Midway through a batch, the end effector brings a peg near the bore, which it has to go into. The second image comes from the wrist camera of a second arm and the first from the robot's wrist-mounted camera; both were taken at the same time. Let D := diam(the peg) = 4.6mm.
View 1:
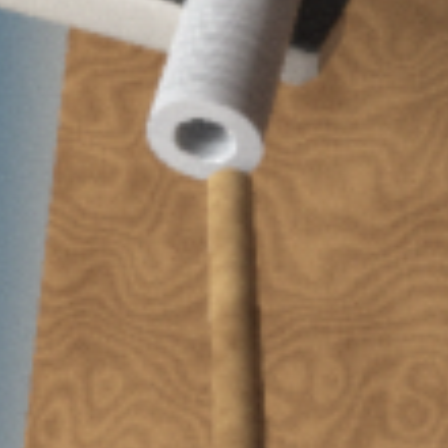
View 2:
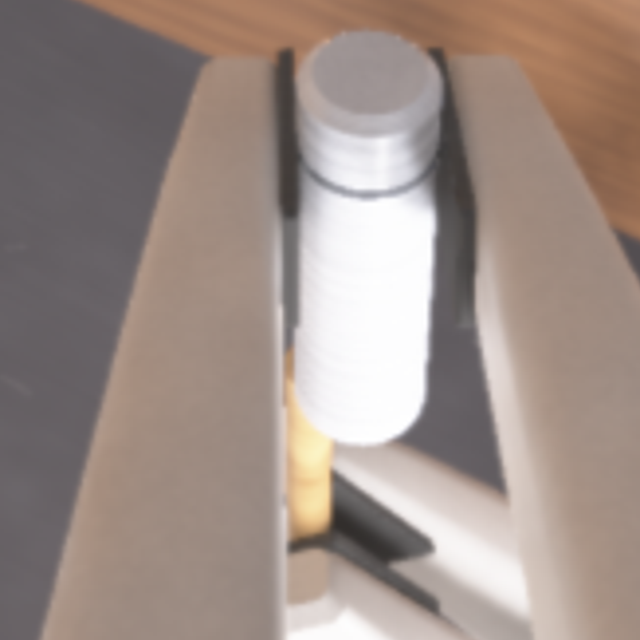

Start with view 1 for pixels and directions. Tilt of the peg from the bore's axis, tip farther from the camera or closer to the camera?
farther

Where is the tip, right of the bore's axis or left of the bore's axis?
right

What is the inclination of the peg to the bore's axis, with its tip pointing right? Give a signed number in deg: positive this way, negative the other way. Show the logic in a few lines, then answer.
Tip at (229, 178)
20 mm back along its center line: (236, 348)
If it were straight, that would be at (186, 345)
The difference has a component of 49.7 px right
At about 11.09 px/mm, that's 49.7 / 11.09 = 4.5 mm
Its rear end leans asin(4.5 / 20) = 13° that way, so its tip points left
=> -13

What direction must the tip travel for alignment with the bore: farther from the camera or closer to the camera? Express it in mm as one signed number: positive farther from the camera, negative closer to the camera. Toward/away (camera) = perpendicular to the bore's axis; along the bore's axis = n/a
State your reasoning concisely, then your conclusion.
View 1: tip at (229, 178), bore at (204, 140)
View 2: tip at (309, 360), bore at (358, 383)
Let g be the gap along the axis, d the offset away from view 1's camera, and s the offset to the right in view 1
s ≈ 3.4 mm
In view 1 it looks 2.9 mm out along the axis: 0.76 g + 0.65 d - 0.01 s = 2.9
In view 2 it looks -4.6 mm across the axis (right is positive): -0.97 d - 0.22 s = -4.6
Solving: g = 0.5 mm, d = 4.0 mm
=> -4.0
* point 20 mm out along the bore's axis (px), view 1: (157, 306)
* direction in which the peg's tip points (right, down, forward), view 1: [-0.02, -0.68, 0.74]
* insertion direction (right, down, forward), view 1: [0.21, -0.67, 0.72]
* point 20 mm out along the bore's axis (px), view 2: (353, 523)
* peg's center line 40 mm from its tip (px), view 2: (307, 529)
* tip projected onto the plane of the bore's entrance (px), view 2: (309, 357)
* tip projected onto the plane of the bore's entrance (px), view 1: (230, 174)
